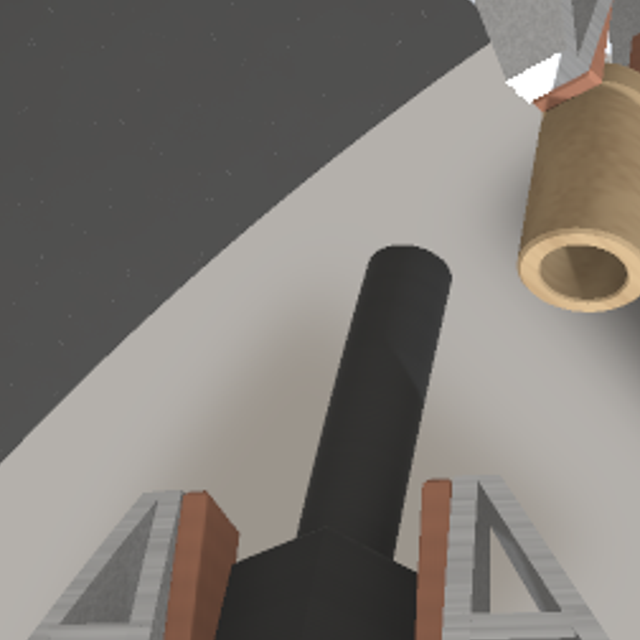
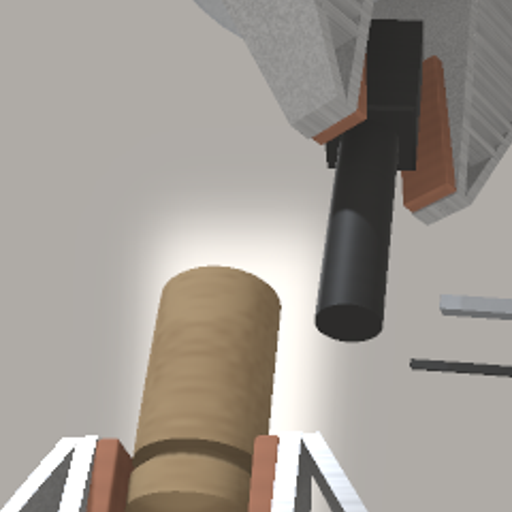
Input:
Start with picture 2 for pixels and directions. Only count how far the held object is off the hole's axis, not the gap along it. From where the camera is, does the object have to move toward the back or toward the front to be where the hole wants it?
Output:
front
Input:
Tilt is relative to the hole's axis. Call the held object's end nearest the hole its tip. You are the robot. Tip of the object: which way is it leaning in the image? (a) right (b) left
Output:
b
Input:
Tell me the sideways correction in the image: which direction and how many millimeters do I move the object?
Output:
Left, 14.1 mm
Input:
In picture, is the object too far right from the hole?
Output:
Yes
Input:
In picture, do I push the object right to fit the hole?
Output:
No
